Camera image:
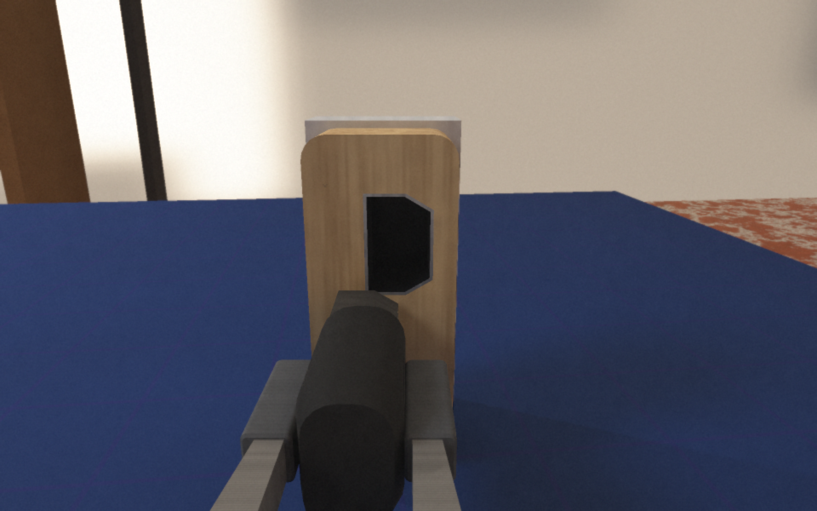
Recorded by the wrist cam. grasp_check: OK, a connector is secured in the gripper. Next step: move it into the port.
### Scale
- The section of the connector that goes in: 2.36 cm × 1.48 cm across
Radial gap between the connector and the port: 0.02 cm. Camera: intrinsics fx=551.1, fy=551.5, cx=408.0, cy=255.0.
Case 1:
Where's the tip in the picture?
[369, 333]
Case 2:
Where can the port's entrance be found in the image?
[398, 245]
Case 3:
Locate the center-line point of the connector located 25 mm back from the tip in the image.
[361, 383]
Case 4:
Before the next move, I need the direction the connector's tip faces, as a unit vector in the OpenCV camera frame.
[0.00, -0.29, 0.96]
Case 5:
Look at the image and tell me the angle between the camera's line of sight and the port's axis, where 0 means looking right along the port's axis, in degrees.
16
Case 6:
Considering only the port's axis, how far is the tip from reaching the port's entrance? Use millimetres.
0.2 mm
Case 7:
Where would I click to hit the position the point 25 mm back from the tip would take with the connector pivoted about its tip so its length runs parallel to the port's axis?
[361, 383]
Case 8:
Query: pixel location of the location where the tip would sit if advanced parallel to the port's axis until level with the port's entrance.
[369, 332]
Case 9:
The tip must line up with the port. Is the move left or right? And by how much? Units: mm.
4.7 mm right
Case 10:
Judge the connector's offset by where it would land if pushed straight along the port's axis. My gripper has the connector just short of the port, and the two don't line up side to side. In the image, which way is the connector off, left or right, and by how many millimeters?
Left, 4.7 mm
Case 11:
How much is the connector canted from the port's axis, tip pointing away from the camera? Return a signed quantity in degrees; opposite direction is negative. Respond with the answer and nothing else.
0
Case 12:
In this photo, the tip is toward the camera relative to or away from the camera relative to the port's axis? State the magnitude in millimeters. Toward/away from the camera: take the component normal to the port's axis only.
24.0 mm away
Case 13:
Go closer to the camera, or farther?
Closer.
